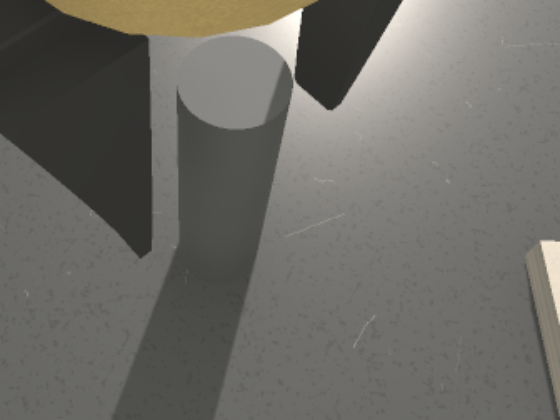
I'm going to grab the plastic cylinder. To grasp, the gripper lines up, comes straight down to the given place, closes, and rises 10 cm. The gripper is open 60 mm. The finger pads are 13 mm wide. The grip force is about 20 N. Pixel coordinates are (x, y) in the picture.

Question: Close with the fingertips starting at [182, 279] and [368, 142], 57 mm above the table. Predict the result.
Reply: It slips out as the fingers close.
